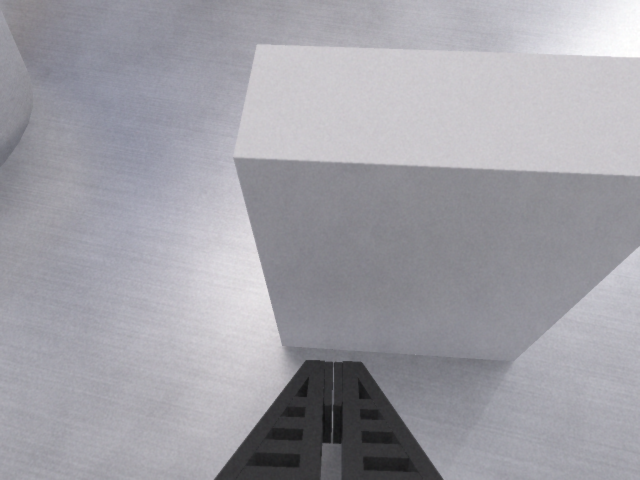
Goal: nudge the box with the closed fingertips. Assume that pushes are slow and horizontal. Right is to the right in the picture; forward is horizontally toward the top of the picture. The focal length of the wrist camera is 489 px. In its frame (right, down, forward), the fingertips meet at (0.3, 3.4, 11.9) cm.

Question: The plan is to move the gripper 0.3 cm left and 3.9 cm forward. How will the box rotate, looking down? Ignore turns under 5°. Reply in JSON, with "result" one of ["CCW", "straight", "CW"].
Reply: {"result": "CW"}

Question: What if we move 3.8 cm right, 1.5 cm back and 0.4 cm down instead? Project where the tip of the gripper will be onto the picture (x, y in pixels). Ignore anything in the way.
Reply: (497, 448)

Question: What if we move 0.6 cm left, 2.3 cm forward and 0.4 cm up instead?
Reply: (309, 287)

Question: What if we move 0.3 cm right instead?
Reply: (345, 379)
